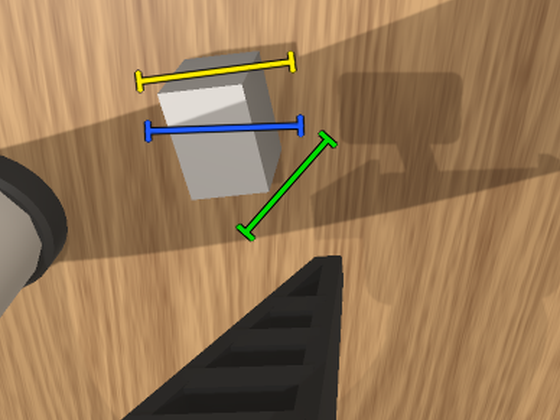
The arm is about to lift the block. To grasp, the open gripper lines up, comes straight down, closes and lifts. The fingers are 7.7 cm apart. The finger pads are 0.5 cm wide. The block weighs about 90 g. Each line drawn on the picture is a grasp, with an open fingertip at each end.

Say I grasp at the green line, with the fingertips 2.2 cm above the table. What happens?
The fingers miss it, and close on air.
